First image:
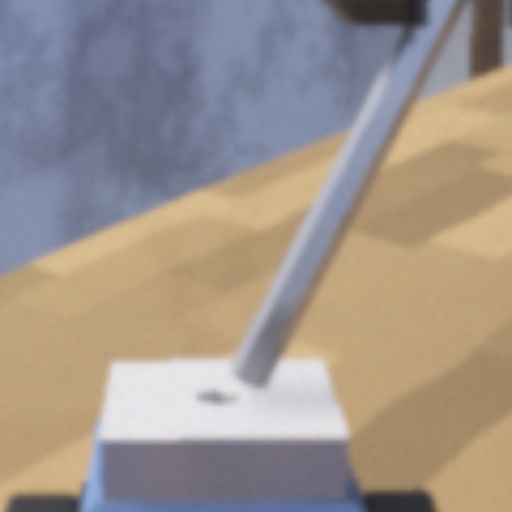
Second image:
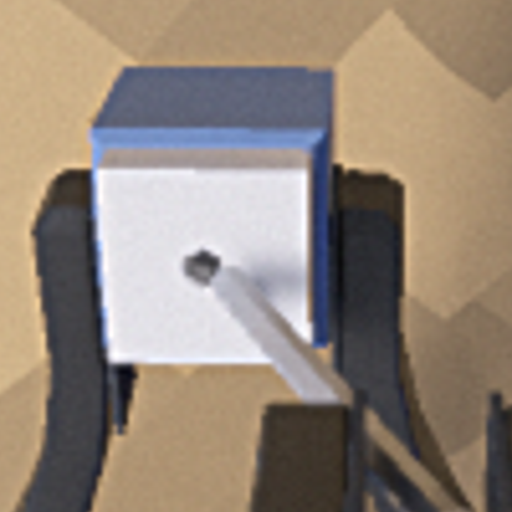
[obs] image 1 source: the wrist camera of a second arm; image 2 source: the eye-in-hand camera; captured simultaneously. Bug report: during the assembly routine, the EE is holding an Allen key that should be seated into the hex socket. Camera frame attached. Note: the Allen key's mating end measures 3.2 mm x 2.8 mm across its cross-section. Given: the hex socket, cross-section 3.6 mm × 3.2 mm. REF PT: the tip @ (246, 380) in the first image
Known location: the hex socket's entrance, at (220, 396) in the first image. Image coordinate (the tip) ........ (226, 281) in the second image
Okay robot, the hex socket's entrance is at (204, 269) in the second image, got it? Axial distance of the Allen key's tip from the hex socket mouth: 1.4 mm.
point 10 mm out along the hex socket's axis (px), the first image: (220, 270)
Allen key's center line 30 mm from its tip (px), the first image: (428, 29)
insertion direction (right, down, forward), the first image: [0.00, 0.94, 0.35]
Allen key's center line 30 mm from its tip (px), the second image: (379, 453)
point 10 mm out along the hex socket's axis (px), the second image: (191, 323)
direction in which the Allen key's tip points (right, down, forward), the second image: [-0.45, -0.41, 0.79]
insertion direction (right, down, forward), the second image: [-0.01, -0.45, 0.89]
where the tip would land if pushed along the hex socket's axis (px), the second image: (227, 274)
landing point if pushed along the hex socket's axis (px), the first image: (246, 397)

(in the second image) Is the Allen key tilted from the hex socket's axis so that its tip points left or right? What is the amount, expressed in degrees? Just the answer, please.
left, 25 degrees

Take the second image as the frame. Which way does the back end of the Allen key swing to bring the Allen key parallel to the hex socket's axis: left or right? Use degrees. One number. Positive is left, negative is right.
25

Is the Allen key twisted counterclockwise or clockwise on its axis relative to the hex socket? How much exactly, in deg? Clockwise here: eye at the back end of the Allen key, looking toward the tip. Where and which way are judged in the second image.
Can't tell exactly from this view: somewhere between 1 degree clockwise and 35 degrees counterclockwise. A closer look or another angle would help.
